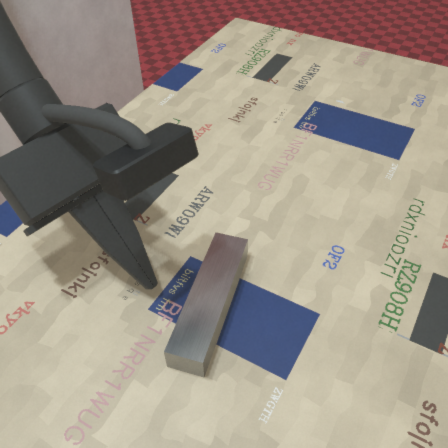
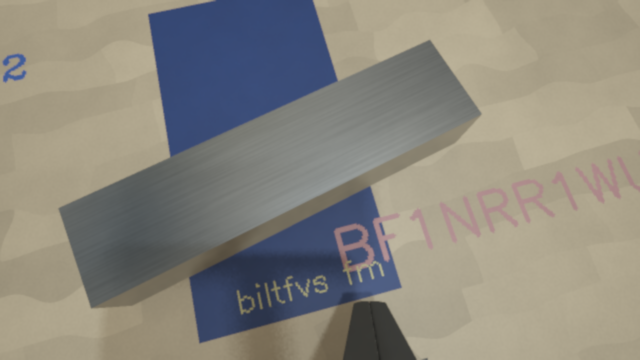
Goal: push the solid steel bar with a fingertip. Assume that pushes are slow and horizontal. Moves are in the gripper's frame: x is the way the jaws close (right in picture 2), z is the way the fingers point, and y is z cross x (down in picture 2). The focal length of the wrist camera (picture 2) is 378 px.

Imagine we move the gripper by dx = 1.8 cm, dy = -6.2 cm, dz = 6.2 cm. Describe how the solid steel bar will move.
It slides, and turns counterclockwise by about 25° (seen from above).
